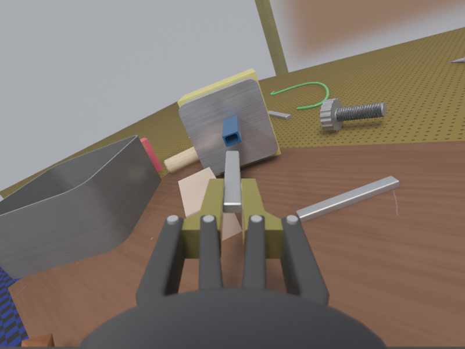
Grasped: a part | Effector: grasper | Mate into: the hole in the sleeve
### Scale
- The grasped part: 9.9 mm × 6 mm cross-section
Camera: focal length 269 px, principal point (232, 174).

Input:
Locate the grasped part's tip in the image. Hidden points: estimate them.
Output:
(232, 154)

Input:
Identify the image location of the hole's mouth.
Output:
(231, 139)

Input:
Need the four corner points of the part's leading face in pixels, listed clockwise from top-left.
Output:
(226, 151), (238, 151), (238, 157), (226, 157)

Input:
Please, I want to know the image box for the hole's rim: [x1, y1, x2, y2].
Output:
[224, 133, 239, 144]

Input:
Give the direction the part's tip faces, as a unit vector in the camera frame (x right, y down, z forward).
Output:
[0.00, -0.43, 0.90]

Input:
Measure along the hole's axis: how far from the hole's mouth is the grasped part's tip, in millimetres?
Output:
Hard to tell from this far: probably 11 to 36 mm. A closer look would settle it.

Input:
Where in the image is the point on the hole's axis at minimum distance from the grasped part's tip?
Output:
(231, 152)

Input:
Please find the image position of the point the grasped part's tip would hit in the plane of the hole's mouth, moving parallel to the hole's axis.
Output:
(232, 141)

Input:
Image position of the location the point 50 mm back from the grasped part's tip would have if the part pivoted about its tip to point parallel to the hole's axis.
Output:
(232, 184)

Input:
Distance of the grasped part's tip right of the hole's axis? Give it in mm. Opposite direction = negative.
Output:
1

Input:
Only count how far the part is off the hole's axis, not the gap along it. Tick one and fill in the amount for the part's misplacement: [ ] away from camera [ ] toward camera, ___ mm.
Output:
Away from camera, 2 mm

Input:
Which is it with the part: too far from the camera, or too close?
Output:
Too far from the camera, 2 mm.

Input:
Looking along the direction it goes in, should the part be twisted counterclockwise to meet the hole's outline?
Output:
Yes.

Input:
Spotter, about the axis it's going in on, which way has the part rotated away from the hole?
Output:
Clockwise

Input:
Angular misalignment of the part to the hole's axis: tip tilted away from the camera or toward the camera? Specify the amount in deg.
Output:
0°
